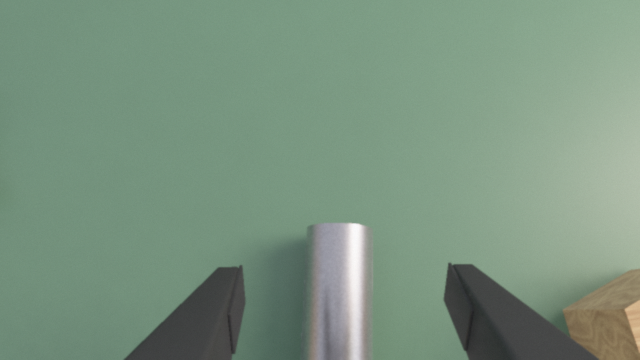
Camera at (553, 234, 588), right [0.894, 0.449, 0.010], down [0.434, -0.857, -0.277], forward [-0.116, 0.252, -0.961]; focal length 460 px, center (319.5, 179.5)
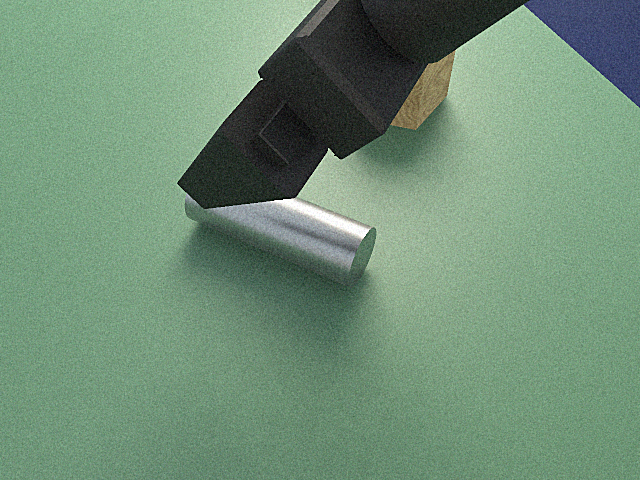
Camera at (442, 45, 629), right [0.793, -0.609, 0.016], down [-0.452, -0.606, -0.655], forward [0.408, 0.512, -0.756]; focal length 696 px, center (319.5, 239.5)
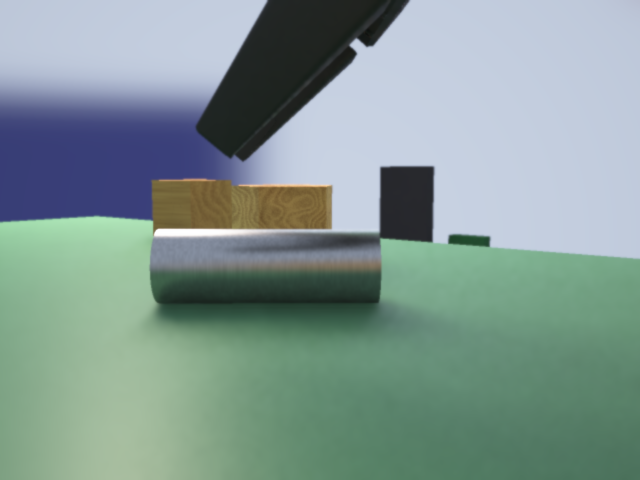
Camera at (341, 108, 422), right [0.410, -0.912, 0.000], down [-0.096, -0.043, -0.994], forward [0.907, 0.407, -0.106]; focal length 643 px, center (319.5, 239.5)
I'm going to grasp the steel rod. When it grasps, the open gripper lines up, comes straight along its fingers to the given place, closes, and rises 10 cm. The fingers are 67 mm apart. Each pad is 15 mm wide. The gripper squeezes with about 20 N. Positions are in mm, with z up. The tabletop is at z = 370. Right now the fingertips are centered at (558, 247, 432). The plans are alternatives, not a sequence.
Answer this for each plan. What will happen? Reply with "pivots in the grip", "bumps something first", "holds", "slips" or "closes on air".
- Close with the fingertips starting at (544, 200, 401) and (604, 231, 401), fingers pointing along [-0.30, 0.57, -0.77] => slips
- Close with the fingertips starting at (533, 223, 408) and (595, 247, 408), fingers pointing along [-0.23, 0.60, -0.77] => closes on air
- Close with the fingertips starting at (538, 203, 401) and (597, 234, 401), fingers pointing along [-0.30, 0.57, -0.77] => slips
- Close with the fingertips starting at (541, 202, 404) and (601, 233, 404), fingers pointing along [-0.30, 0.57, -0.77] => slips
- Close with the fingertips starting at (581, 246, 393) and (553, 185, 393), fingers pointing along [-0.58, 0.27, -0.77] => slips
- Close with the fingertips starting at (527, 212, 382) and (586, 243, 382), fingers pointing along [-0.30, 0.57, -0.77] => holds
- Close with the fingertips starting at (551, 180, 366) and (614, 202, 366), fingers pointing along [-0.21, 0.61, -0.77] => bumps something first
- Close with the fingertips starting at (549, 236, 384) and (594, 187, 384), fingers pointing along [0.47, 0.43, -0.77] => bumps something first
